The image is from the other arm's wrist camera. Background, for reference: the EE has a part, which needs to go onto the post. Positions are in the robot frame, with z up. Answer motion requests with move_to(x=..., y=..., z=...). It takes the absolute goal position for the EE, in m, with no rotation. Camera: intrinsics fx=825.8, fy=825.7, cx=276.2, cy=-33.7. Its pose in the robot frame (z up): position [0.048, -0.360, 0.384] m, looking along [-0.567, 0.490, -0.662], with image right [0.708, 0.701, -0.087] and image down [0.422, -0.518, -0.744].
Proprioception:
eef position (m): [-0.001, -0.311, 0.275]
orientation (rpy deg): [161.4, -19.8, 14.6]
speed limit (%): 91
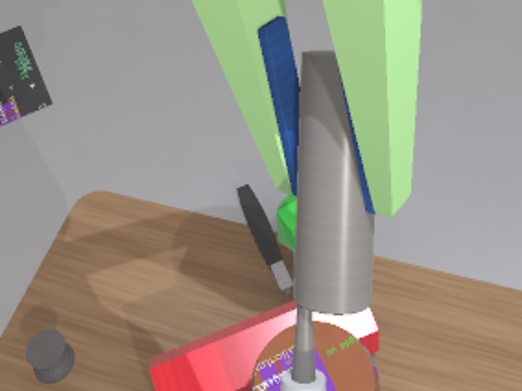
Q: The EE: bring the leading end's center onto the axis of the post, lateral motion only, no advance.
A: move_to(x=-0.003, y=-0.314, z=0.276)
